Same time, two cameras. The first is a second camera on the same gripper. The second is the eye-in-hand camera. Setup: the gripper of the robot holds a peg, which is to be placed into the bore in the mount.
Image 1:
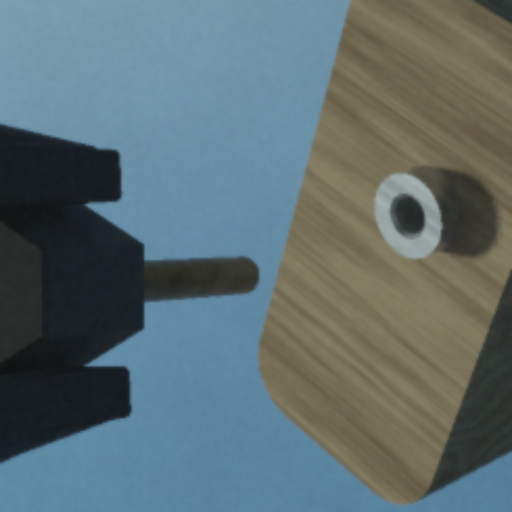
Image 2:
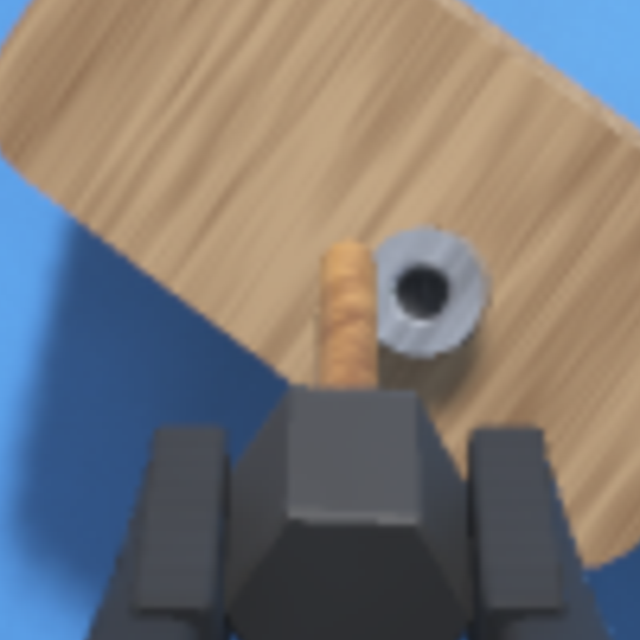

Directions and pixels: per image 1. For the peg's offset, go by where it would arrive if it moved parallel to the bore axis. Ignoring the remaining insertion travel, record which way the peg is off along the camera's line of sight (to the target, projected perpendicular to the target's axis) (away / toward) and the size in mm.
Away, 2.1 mm
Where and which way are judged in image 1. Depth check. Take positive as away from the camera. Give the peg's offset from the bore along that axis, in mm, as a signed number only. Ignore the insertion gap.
+2.1
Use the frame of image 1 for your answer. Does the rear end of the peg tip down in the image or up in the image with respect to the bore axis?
Up
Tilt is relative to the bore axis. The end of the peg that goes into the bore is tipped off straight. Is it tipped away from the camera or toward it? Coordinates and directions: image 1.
away
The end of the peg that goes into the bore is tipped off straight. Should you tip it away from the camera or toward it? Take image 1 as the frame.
toward
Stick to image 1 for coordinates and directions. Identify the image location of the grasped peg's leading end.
(242, 275)
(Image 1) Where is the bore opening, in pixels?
(407, 216)
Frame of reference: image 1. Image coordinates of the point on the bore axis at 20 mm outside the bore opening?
(301, 257)
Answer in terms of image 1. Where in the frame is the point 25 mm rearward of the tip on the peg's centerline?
(145, 281)
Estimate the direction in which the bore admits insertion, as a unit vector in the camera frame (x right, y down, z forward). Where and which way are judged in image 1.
[0.76, -0.31, 0.57]
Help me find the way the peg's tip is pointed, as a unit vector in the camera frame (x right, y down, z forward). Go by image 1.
[0.49, -0.07, 0.87]
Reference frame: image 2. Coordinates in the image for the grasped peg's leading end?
(347, 267)
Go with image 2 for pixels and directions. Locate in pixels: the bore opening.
(420, 291)
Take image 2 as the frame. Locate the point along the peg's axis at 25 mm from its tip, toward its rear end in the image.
(347, 398)
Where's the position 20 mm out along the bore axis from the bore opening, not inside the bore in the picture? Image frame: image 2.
(369, 292)
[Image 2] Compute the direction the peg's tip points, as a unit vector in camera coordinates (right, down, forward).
[0.00, -0.48, 0.88]
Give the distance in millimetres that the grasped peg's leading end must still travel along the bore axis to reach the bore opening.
28.3 mm
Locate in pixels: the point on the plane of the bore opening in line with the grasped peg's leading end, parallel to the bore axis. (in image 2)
(422, 268)
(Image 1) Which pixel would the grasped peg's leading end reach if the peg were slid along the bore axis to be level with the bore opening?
(395, 216)
